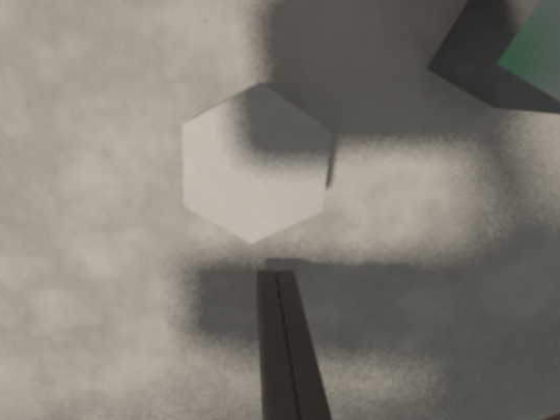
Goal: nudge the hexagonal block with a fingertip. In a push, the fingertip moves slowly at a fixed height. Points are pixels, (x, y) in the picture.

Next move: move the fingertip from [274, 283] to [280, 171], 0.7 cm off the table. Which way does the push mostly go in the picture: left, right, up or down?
up

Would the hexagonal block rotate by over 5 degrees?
Yes
